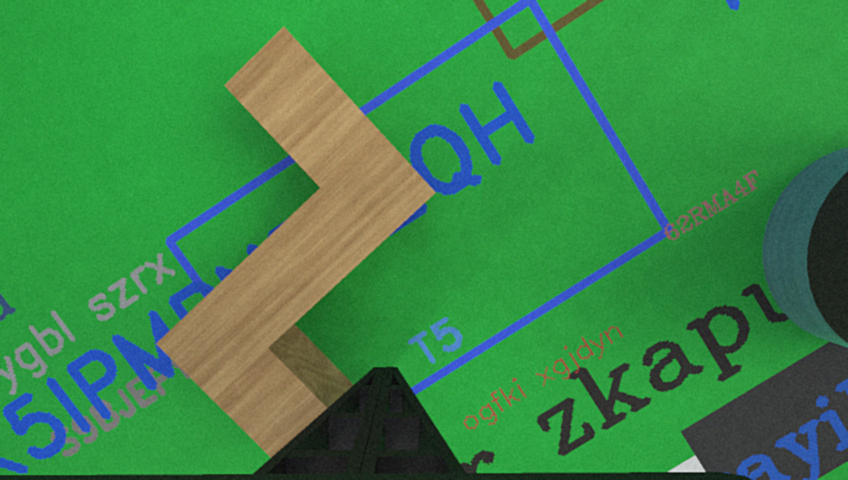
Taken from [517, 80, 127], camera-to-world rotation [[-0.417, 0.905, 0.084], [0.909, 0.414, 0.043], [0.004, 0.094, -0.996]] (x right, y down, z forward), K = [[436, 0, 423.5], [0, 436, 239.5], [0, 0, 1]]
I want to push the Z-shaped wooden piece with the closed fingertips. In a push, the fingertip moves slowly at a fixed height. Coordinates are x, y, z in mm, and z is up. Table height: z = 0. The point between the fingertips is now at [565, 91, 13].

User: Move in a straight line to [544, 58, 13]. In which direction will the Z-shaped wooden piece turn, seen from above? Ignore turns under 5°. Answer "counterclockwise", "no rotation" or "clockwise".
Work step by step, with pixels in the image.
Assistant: The push goes from [385, 376] to [301, 255].
In the image, it goes mostly up.
The center of mass is at [305, 262].
The push's line passes through the center of mass.
Pushing up, through the center of mass, slides it with almost no turn.
Answer: no rotation
